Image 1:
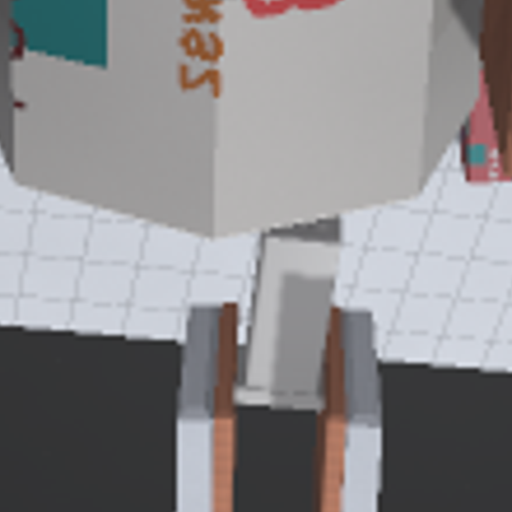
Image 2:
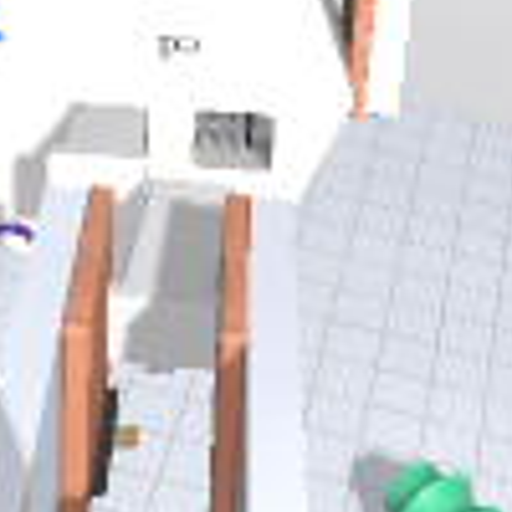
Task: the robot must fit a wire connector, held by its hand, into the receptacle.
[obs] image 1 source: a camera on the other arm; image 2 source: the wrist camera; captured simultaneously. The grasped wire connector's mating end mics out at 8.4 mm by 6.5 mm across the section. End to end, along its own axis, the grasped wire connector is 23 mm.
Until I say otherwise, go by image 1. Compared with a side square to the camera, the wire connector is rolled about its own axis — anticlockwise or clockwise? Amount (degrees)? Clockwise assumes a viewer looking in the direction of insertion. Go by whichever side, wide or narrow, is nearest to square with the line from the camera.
Can't tell exactly from this view: probably between 27.0° clockwise and 2.0° anticlockwise. I'd look again from closer, or from another side.

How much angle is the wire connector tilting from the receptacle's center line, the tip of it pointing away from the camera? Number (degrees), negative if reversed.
-3.3

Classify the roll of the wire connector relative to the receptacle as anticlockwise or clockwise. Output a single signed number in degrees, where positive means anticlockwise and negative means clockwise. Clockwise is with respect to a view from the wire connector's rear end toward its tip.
0.0

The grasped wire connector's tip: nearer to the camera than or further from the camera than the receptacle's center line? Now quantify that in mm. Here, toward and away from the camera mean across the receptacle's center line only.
0.3 mm nearer

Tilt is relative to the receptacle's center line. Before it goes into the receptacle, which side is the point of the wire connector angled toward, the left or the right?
It's angled toward the right.

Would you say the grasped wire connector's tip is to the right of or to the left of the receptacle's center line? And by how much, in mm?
3.9 mm left

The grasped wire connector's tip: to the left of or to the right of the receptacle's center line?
left

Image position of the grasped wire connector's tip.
[303, 219]

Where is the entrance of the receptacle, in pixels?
[347, 76]

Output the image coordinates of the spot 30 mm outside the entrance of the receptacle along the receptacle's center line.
[334, 316]

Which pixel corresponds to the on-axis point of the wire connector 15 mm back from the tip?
[286, 329]

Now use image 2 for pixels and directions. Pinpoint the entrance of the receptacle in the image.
[233, 141]

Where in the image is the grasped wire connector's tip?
[192, 207]

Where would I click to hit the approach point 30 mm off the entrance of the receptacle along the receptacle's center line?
[229, 268]

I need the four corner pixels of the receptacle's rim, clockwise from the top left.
[194, 110], [275, 114], [271, 171], [191, 167]

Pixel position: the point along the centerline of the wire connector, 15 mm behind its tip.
[172, 286]

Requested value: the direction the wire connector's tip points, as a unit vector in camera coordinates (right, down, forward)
[0.09, -0.48, 0.87]

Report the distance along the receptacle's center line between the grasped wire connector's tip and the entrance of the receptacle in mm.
17.5 mm

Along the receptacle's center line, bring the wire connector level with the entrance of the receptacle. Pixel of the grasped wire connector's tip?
[197, 138]

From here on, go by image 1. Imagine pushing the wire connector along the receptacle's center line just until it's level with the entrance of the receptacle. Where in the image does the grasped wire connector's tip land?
[309, 75]
